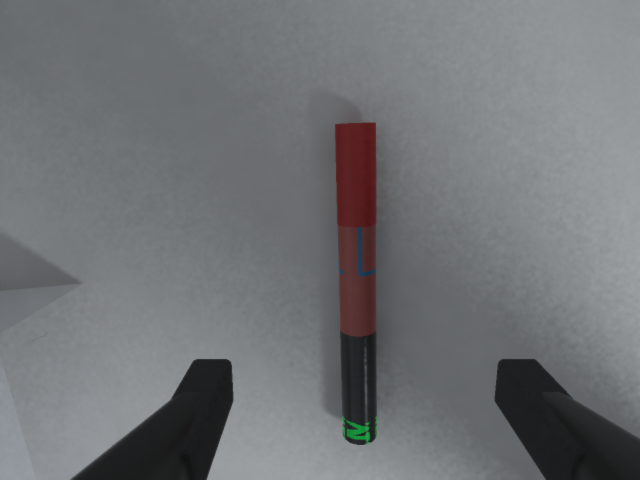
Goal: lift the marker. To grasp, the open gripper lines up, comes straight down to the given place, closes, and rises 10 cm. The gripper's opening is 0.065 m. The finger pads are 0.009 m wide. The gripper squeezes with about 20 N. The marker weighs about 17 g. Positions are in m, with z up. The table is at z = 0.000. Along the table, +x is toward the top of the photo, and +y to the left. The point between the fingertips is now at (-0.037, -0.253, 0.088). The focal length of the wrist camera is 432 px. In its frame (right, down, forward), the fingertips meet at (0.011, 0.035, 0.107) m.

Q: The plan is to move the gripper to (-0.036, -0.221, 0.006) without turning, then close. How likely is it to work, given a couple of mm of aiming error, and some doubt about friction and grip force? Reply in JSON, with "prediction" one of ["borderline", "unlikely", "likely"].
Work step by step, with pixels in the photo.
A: Open fingertips: (197, 273) and (347, 273)
Their height above the table: 0.006 m
Way in: a finger hits the marker at (358, 267).
Answer: {"prediction": "unlikely"}

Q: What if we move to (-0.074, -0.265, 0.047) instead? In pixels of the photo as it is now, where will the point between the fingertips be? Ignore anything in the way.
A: (384, 410)

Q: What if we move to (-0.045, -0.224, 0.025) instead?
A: (272, 310)

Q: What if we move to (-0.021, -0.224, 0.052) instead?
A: (264, 273)
